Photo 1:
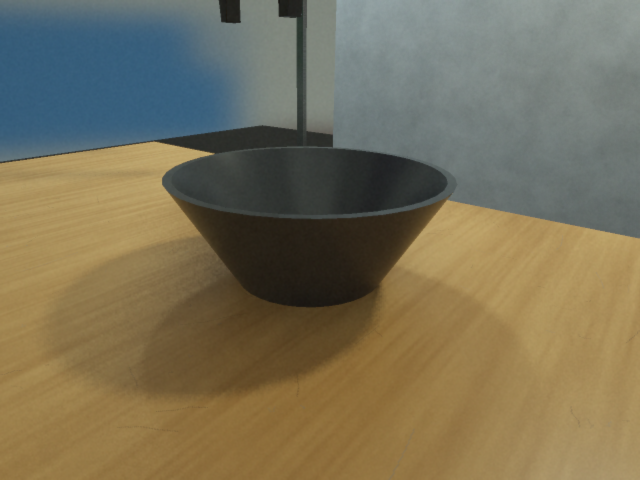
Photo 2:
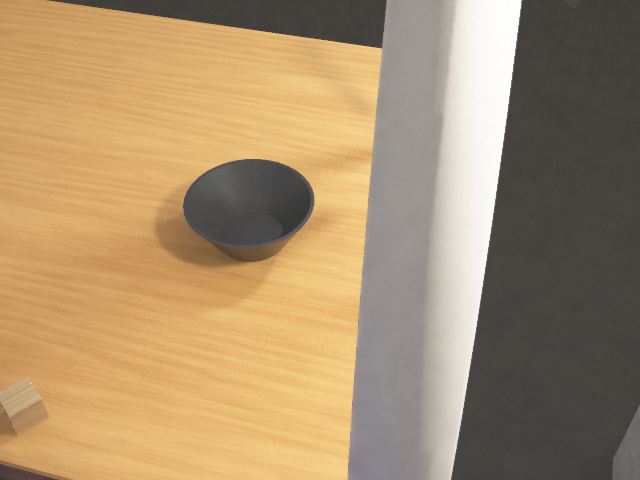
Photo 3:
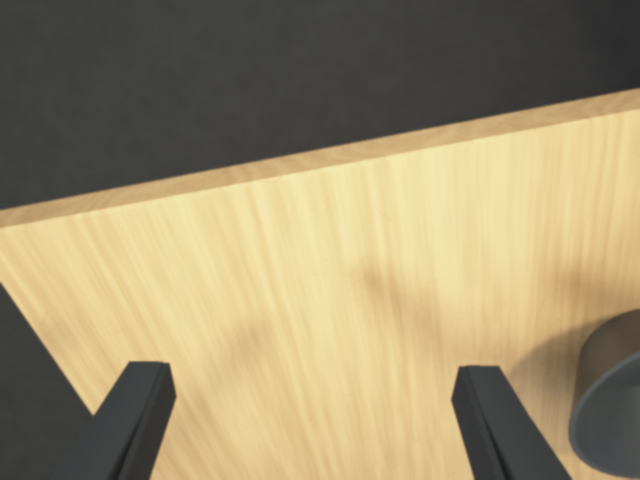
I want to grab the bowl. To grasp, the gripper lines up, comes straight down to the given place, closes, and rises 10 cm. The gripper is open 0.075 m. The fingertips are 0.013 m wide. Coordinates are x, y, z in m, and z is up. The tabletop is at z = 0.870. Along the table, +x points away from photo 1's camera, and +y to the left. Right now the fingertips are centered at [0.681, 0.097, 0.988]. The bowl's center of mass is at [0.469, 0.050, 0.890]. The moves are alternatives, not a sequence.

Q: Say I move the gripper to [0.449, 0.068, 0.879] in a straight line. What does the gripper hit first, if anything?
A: The bowl

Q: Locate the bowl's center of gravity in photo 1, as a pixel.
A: [310, 229]

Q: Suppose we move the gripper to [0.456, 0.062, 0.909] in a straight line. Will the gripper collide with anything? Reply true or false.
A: true

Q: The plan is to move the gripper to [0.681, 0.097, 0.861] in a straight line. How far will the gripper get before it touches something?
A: About 0.119 m
